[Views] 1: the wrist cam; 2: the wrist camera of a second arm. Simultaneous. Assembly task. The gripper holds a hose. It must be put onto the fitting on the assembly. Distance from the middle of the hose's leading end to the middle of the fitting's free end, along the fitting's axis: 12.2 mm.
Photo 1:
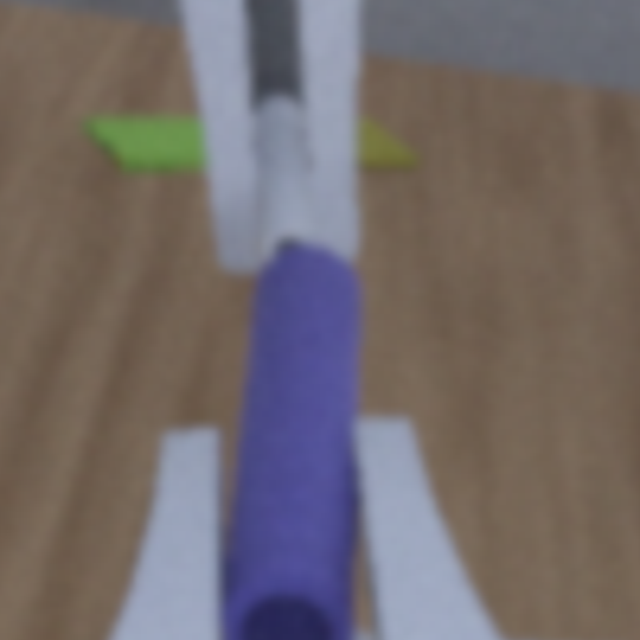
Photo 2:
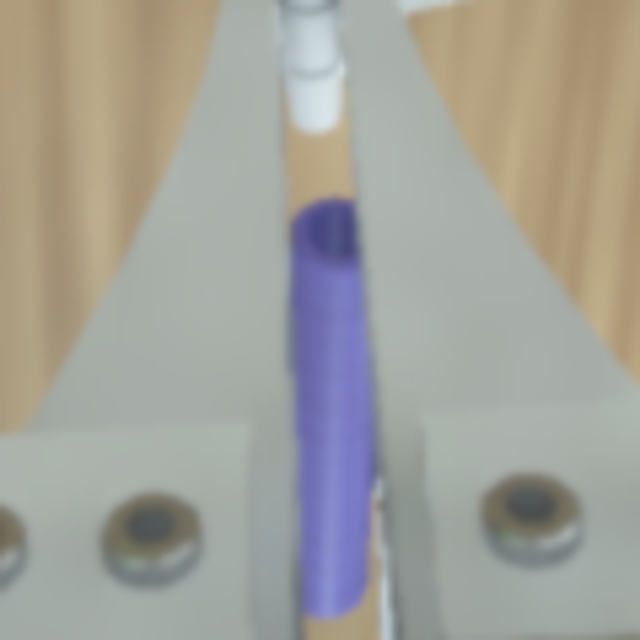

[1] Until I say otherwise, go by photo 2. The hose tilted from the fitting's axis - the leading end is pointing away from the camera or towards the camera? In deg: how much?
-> away, 1.7°
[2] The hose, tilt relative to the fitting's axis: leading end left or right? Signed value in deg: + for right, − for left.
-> 3.8
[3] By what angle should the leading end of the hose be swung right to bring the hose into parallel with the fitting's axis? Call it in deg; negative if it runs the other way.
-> -3.8
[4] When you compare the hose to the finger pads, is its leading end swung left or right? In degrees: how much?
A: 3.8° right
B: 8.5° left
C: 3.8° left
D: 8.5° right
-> A
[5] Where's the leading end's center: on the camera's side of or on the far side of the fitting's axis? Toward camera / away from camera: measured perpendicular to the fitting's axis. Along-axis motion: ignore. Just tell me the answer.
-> camera's side
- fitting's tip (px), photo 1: (288, 250)
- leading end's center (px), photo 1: (308, 291)
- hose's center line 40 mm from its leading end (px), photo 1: (291, 554)
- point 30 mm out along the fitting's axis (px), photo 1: (301, 426)
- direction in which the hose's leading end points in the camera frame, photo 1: [0.09, -0.34, 0.94]
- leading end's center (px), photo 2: (338, 231)
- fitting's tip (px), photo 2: (315, 114)
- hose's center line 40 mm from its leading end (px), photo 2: (326, 520)
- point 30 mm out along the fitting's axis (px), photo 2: (329, 344)
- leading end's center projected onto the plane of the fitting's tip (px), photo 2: (332, 132)
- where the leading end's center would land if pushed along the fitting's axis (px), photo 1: (302, 226)
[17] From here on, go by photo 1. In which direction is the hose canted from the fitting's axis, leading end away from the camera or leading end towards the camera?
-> away
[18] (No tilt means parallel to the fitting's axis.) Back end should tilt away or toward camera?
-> away
